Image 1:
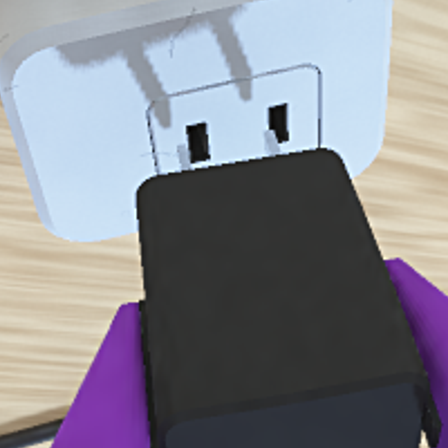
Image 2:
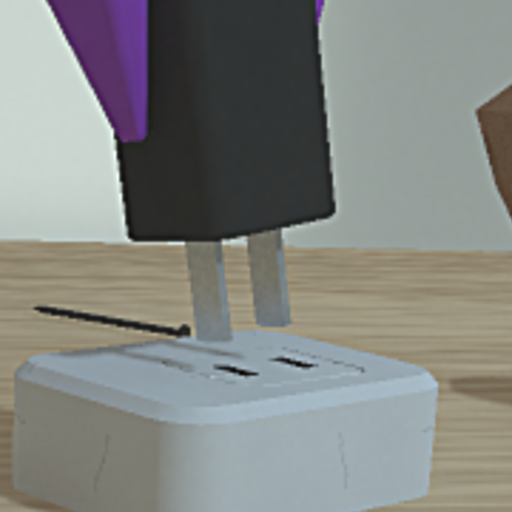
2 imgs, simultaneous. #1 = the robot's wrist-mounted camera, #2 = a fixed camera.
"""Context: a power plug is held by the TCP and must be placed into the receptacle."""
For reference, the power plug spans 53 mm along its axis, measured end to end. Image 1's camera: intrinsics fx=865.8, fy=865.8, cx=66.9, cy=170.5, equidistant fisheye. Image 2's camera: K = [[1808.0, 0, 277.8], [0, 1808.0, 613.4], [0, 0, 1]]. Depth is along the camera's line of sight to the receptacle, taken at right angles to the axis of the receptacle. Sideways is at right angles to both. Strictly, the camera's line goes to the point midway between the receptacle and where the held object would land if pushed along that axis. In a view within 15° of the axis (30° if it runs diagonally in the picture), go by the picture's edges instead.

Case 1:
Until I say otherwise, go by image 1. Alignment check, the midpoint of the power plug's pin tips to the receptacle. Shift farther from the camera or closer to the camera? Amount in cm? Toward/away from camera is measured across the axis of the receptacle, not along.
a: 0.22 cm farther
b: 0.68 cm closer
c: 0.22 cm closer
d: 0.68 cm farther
a
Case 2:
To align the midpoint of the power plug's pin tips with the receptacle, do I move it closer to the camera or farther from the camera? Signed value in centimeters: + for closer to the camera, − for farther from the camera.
-0.22
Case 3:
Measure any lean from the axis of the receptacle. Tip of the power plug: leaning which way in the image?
Right
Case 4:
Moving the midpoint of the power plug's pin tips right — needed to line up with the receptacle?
Yes
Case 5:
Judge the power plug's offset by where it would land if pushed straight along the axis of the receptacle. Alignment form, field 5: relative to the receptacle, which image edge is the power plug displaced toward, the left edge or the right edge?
Left edge
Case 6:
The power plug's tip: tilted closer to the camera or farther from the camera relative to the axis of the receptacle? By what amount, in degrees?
Farther, 9°
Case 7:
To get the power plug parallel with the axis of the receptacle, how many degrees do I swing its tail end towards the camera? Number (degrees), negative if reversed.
-9
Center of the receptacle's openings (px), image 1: [238, 133]
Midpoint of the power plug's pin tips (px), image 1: [226, 153]
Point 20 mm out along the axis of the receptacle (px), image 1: [277, 230]
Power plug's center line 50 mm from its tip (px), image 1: [292, 435]
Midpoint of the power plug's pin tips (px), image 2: [244, 334]
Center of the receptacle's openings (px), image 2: [264, 366]
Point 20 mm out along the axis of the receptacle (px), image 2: [272, 235]
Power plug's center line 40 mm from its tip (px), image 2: [213, 62]
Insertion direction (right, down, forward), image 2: [-0.06, 0.94, 0.33]
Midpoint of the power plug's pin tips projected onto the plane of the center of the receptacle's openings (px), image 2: [242, 366]
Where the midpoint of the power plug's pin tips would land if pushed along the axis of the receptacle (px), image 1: [218, 130]
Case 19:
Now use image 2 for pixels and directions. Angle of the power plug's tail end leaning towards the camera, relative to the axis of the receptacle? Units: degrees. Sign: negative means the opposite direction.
-1
